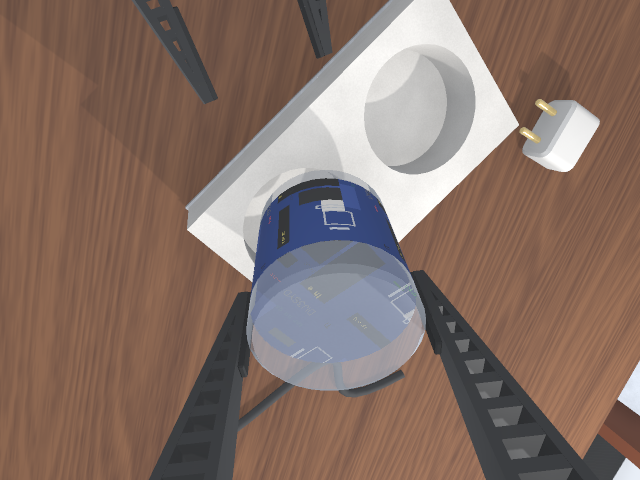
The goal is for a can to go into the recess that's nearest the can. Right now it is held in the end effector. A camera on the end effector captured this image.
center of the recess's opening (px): [304, 228]
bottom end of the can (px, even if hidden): [323, 225]
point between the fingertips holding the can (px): [330, 286]
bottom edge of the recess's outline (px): [305, 283]
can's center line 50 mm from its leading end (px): [331, 294]
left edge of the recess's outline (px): [243, 234]
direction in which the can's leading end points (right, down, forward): [-0.05, -0.56, 0.83]
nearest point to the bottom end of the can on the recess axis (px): [309, 234]
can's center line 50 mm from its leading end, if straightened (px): [361, 266]
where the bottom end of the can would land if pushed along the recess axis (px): [318, 220]
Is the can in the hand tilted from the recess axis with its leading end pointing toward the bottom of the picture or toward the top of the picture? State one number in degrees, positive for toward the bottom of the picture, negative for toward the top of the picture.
-13
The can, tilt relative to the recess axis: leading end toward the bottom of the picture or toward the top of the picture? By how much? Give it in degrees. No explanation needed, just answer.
up, 13°
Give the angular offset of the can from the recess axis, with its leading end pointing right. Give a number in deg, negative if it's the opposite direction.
13
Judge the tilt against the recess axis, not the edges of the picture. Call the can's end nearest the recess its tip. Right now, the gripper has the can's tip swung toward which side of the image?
Right
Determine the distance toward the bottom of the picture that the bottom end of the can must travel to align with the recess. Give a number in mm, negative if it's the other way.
3.9
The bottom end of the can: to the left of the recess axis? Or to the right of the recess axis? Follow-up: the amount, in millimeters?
right, 7.1 mm
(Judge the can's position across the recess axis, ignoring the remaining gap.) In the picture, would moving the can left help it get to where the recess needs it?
Yes
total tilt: 18°
